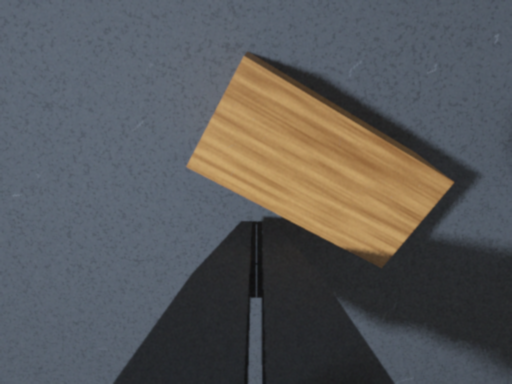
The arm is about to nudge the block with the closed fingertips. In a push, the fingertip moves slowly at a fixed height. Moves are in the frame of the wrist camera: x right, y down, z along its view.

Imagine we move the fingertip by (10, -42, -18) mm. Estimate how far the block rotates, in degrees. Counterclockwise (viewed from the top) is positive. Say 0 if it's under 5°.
-29

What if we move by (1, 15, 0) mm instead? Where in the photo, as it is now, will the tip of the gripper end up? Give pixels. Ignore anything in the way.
(259, 272)

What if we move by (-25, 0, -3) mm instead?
(196, 237)

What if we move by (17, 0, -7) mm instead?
(298, 239)

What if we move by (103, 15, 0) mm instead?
(497, 272)

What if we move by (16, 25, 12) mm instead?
(291, 288)
